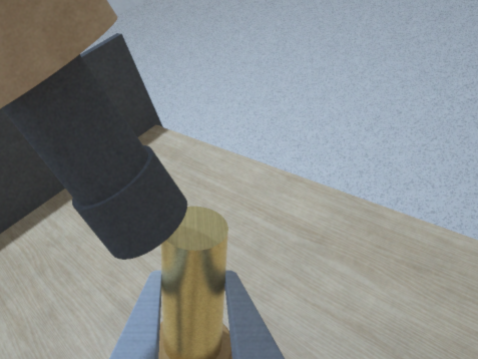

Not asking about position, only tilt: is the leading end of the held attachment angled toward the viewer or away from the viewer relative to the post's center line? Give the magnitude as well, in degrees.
5 degrees toward

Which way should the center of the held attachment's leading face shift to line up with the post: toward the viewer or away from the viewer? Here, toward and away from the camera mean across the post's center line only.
away

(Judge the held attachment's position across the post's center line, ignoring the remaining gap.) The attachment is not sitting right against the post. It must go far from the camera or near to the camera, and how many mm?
Far from the camera, by 6 mm.

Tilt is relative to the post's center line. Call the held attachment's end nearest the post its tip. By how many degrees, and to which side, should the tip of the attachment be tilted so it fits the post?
31° to the left

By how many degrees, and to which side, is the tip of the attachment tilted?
31° to the right
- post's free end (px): [194, 226]
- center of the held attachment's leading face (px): [148, 225]
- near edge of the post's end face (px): [196, 250]
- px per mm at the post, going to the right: 3.6
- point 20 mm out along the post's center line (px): [195, 165]
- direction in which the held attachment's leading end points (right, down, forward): [0.51, 0.78, 0.35]
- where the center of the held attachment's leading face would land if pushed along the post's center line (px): [149, 243]
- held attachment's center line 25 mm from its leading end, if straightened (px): [145, 141]
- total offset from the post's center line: 14 mm
